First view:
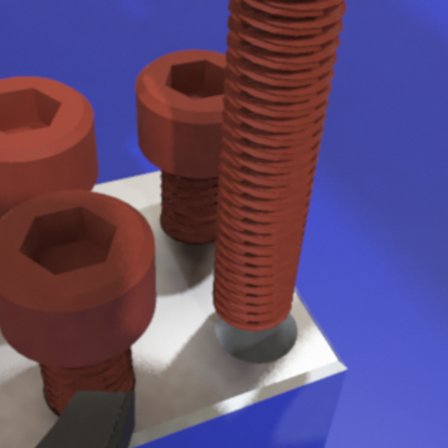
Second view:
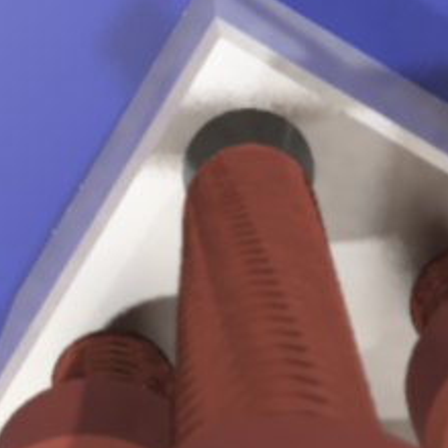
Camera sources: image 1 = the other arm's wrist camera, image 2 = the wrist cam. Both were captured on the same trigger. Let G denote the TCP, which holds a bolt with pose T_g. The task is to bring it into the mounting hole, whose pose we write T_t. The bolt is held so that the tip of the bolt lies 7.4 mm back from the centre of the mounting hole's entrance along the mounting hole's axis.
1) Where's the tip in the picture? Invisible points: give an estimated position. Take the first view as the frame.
[251, 300]
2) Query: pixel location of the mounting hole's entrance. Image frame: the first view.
[256, 329]
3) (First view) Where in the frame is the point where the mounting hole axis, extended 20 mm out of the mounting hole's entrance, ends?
[265, 262]
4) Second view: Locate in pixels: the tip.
[249, 206]
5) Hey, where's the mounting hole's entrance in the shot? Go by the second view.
[248, 173]
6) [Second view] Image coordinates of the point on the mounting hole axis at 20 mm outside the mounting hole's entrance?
[254, 224]
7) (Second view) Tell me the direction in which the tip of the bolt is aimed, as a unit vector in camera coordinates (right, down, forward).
[-0.01, -0.30, 0.95]
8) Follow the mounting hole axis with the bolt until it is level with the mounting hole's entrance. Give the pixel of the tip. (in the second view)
[247, 188]
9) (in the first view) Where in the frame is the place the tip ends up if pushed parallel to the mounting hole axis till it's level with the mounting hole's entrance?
[249, 324]
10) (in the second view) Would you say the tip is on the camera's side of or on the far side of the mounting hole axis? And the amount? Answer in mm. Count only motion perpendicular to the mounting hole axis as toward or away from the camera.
far side, 1.9 mm
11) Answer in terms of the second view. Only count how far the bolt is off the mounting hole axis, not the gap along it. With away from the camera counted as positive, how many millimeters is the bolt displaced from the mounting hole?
1.9 mm
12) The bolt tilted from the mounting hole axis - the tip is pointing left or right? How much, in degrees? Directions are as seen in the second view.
0.0°
